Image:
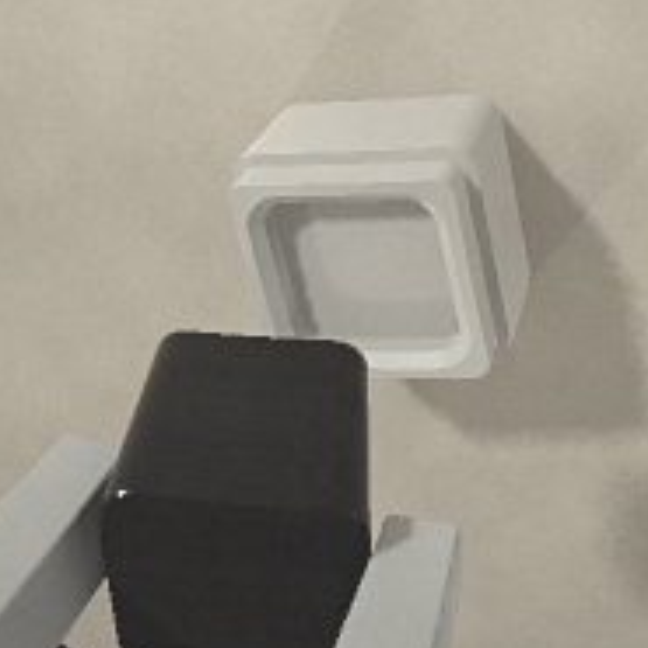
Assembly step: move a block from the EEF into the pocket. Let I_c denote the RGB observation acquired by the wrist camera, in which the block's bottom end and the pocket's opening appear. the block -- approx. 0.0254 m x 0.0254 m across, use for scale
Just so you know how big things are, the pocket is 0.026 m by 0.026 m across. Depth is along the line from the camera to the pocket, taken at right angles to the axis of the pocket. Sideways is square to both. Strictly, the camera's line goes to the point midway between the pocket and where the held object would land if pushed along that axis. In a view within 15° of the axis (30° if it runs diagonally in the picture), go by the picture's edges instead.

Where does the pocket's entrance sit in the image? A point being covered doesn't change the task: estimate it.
(357, 285)
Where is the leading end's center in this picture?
(263, 422)
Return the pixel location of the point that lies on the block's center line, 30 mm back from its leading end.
(242, 571)
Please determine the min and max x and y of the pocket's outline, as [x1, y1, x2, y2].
[253, 204, 462, 357]
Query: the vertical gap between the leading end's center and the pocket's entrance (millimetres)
30.3 mm
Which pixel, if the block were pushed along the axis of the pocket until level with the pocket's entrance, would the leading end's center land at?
(335, 299)
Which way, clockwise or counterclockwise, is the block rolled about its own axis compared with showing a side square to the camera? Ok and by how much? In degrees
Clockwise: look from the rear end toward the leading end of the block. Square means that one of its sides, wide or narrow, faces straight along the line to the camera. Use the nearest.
Counterclockwise, 8.6°
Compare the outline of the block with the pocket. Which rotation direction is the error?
Clockwise
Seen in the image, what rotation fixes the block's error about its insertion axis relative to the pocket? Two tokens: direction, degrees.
anticlockwise 11.6
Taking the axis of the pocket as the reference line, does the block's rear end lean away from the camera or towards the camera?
Towards
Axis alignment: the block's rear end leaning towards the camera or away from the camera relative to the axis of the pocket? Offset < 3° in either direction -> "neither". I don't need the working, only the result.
Towards
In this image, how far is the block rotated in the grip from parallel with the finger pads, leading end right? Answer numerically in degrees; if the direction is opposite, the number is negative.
-15.4
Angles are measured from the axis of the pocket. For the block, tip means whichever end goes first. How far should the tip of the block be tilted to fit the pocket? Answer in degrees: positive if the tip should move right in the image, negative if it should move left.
+11.0°
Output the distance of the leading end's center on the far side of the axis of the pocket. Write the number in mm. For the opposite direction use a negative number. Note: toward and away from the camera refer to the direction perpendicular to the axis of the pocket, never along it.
4.3
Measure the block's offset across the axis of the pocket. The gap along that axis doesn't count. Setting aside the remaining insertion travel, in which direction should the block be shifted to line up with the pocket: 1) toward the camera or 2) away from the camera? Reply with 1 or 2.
1
